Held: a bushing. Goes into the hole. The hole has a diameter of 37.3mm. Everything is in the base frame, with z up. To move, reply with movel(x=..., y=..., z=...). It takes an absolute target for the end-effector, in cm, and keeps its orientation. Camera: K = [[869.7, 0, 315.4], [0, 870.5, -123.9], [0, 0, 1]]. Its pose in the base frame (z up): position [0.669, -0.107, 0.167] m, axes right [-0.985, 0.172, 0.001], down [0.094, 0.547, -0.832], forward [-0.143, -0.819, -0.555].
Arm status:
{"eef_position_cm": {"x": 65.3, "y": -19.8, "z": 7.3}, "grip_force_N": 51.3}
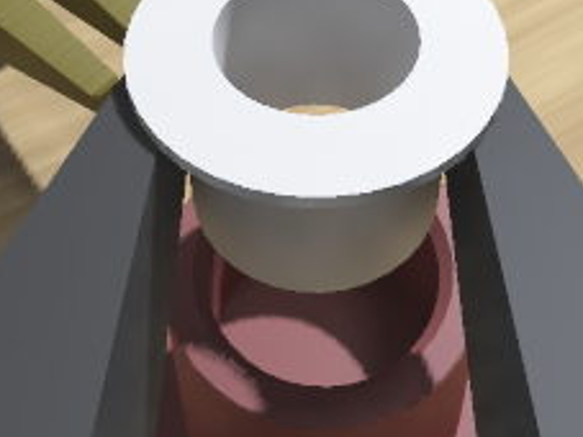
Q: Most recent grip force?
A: 51.3 N
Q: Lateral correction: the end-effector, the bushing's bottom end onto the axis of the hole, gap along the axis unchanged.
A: movel(x=65.2, y=-19.5, z=7.3)
